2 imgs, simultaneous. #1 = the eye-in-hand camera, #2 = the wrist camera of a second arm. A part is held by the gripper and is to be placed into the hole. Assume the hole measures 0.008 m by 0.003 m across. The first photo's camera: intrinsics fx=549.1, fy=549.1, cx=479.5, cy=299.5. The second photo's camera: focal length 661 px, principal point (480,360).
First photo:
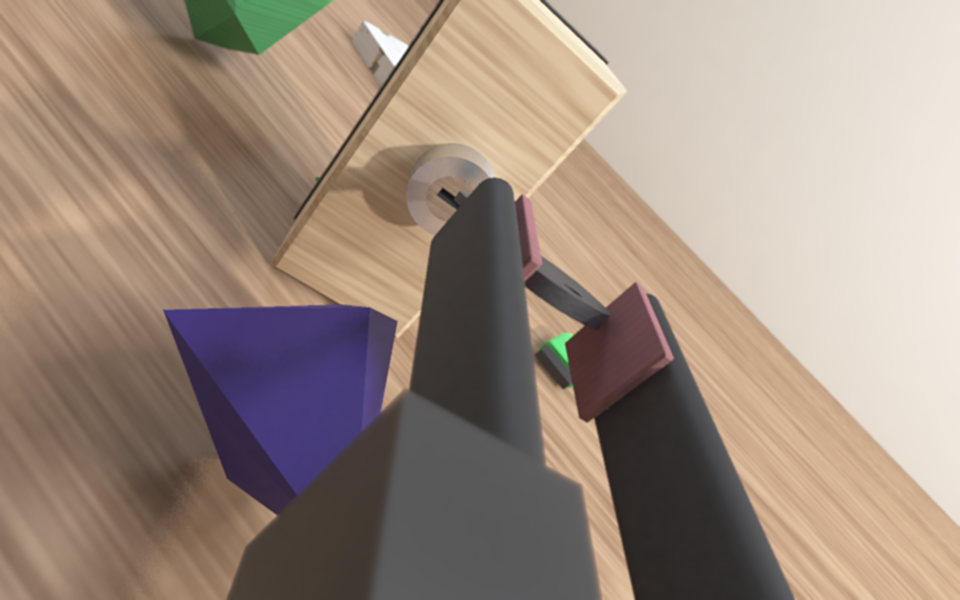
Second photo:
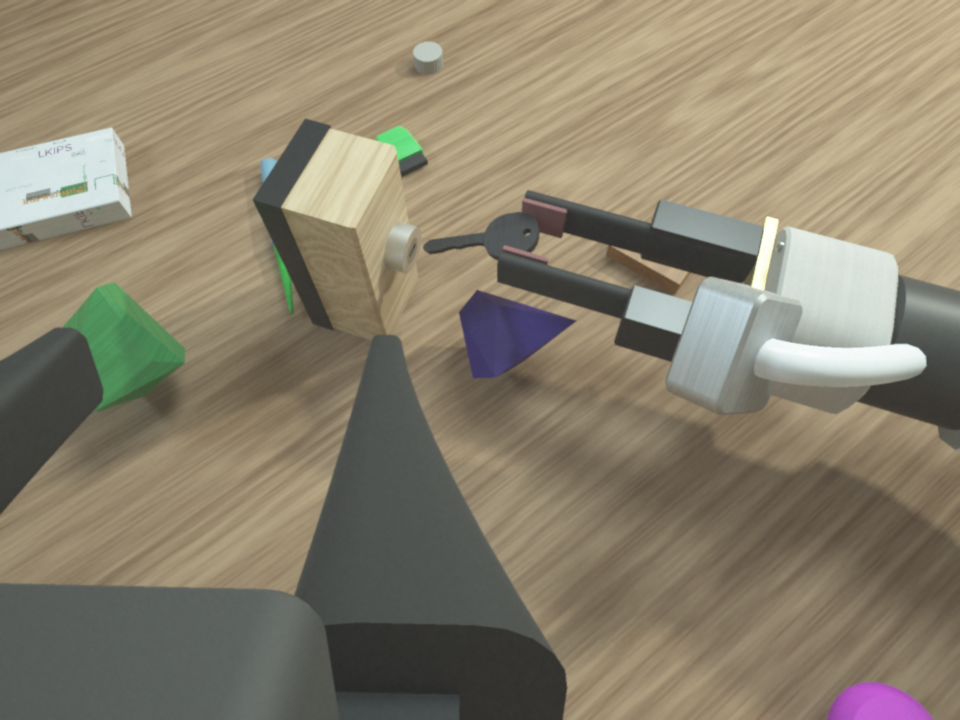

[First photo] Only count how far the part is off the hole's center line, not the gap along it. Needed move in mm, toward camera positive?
-4.1 mm
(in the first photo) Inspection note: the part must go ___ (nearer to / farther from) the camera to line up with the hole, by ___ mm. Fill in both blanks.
Farther from, 4.1 mm
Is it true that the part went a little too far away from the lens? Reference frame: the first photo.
No
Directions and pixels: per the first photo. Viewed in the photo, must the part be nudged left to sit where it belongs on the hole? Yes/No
Yes
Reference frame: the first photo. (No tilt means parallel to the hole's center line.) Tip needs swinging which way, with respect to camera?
Toward the camera.
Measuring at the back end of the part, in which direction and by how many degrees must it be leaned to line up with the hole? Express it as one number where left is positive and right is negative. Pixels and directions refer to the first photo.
+22.1°
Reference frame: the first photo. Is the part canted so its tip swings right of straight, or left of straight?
Left
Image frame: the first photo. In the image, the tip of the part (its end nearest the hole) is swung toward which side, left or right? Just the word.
left
